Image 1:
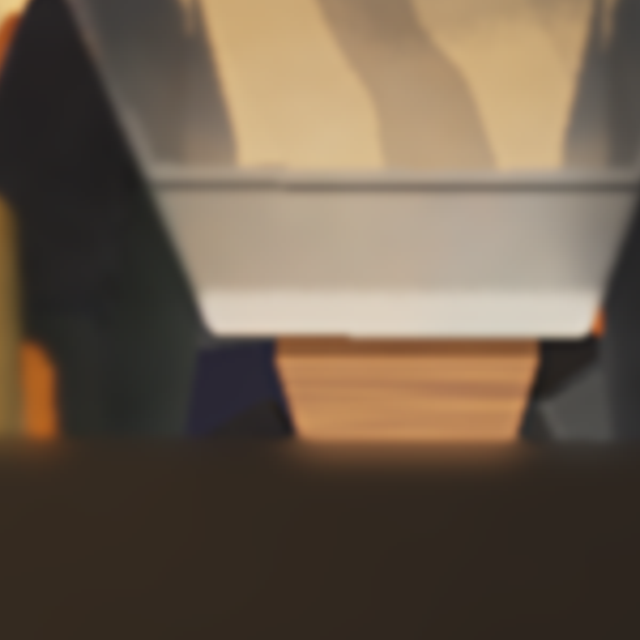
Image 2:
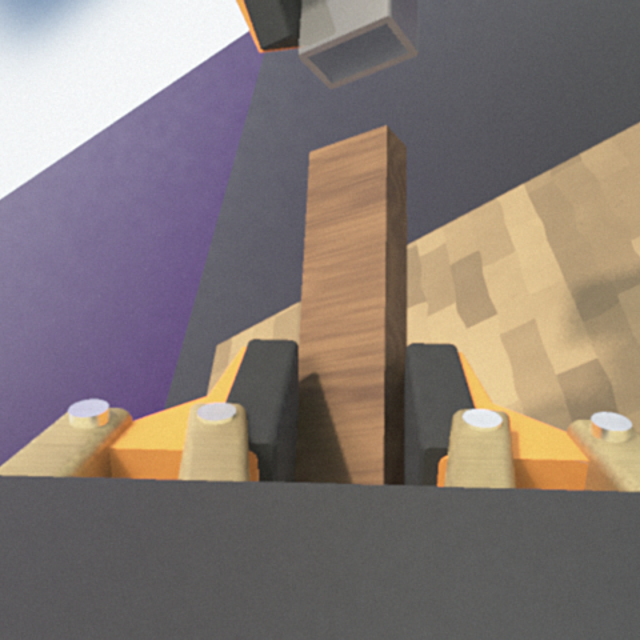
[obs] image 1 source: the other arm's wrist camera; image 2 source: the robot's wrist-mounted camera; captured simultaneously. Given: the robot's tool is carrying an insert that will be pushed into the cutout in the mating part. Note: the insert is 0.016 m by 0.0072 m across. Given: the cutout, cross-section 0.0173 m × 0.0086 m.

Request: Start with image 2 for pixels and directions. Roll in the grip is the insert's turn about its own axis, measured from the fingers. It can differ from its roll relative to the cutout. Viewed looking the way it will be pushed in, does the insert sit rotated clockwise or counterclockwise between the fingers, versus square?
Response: counterclockwise
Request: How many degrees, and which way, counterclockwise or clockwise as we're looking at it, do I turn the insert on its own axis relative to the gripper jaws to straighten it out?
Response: 31.9 degrees clockwise
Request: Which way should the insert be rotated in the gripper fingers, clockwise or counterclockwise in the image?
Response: Clockwise
